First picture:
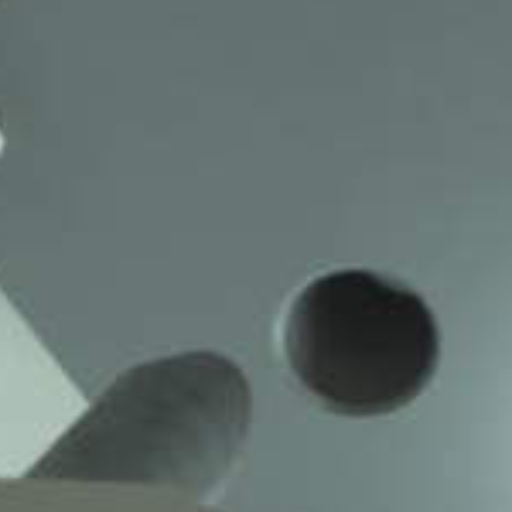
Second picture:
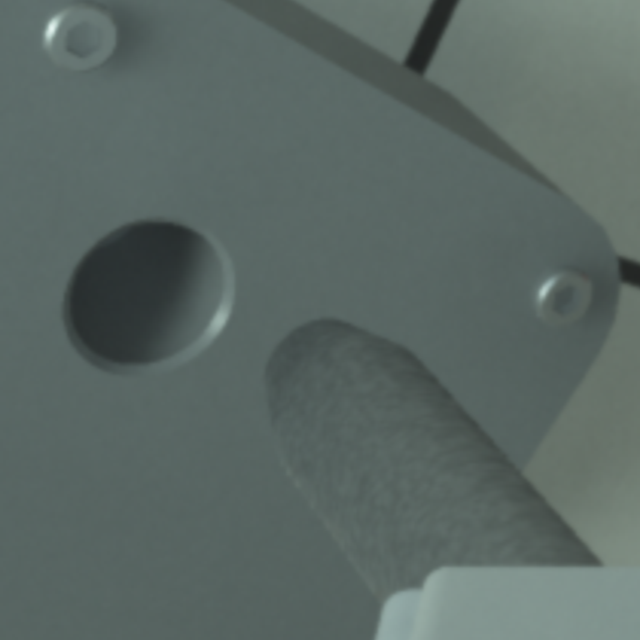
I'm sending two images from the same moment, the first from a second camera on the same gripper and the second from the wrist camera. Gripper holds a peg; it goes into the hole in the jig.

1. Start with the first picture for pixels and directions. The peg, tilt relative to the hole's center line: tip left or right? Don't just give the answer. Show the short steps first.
Tip at (203, 398)
10 mm back along its center line: (139, 468)
If it were straight, that would be at (148, 479)
The difference has a component of 10.9 px left
At about 18.16 px/mm, that's 10.9 / 18.16 = 0.6 mm
Its rear end leans asin(0.6 / 10) = 3° that way, so its tip points right
So: right

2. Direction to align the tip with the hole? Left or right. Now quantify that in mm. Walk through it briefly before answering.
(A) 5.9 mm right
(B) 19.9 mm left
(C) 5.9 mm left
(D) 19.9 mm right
Tip at (203, 398), hole at (355, 342)
Gap along the axis ≈ 11.9 mm
Pushed straight in, it lands at (261, 311)
Its miss has a component of 98.5 px left
Scale that way ≈ 16.66 px/mm
Offset = 98.5 / 16.66 = 5.9 mm
So: A

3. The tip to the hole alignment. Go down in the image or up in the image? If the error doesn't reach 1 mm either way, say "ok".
ok

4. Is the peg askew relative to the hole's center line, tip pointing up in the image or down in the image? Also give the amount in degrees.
3 degrees down
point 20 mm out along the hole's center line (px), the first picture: (261, 500)
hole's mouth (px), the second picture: (150, 297)
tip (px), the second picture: (315, 367)
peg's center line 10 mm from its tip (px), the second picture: (392, 463)
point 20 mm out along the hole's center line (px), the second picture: (252, 469)
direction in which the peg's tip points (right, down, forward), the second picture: [-0.52, -0.29, 0.80]
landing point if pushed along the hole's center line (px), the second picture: (250, 277)
